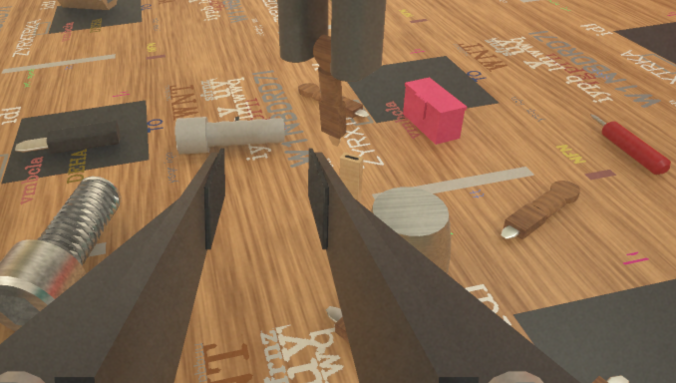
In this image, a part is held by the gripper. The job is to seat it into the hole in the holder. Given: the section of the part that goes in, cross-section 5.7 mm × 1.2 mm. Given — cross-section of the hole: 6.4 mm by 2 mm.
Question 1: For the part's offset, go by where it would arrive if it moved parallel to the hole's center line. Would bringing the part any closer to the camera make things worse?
Yes
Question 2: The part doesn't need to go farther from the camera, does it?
Yes, it does.
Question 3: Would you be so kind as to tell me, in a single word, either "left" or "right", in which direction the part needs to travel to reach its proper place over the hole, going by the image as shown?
right
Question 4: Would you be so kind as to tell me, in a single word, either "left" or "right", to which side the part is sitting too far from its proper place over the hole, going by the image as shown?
left
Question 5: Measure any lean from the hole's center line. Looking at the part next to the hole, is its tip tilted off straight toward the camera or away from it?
Its tip is tilted off away from the camera.
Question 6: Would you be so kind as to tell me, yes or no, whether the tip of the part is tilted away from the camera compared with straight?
Yes
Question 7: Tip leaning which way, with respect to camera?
Away from the camera.
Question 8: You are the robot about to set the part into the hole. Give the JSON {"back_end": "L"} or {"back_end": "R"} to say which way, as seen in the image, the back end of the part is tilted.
{"back_end": "L"}
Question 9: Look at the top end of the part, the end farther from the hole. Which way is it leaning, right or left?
Left
